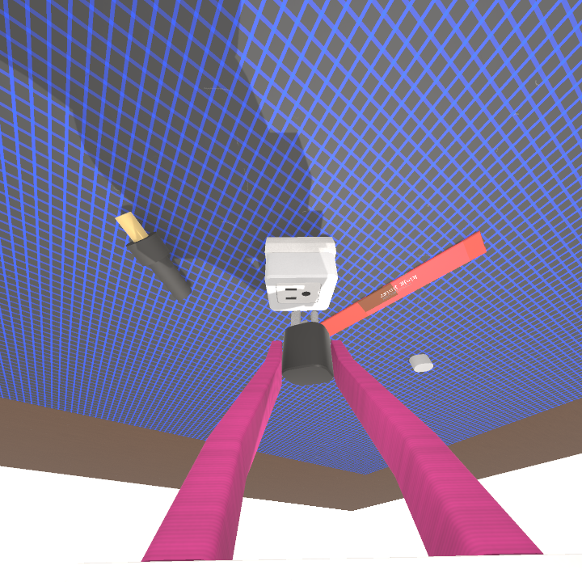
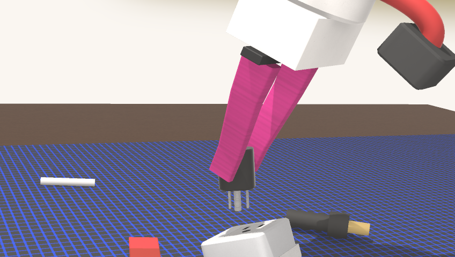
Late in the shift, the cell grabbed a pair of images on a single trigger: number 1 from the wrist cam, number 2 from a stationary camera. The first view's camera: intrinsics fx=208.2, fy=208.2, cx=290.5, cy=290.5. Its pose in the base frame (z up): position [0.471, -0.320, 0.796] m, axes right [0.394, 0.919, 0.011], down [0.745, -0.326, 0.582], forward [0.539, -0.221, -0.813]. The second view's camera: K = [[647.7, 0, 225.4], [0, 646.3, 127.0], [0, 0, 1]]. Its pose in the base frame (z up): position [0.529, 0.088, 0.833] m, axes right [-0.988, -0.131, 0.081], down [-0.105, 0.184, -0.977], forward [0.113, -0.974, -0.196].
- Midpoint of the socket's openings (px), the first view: x=298, y=293
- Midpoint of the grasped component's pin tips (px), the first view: x=306, y=314
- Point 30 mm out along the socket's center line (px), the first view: x=299, y=333
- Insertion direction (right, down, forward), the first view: [-0.01, -0.85, 0.53]
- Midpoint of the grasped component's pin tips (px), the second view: x=238, y=209
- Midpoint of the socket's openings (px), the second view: x=250, y=228
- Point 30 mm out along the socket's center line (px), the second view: x=239, y=188
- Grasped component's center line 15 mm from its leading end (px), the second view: x=237, y=188
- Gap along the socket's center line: 15.9 mm
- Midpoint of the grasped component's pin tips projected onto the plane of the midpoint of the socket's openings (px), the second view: x=244, y=231
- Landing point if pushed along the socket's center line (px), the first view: x=305, y=295
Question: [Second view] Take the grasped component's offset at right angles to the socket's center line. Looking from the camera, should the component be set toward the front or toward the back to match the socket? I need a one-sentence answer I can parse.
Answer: It should be set toward the back.
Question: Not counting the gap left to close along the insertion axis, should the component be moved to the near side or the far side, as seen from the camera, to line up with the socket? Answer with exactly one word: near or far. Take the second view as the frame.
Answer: far
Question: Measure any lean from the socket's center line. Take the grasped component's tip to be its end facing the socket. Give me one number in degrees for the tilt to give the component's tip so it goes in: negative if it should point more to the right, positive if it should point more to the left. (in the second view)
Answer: -11.6°
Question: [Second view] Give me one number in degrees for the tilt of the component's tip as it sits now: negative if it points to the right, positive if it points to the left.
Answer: +11.6°
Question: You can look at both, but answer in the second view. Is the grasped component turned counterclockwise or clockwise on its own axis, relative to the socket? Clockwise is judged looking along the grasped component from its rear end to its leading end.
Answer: Counterclockwise
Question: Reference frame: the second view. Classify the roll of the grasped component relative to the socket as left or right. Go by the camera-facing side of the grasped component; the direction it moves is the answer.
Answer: Right
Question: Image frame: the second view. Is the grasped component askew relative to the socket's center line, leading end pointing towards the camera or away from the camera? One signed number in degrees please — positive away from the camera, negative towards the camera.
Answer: 4.0
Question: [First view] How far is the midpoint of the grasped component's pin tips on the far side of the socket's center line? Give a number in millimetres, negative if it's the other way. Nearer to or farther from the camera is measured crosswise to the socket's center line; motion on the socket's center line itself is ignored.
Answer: 2.2
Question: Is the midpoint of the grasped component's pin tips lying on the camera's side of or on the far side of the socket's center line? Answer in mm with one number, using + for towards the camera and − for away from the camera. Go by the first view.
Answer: -2.2
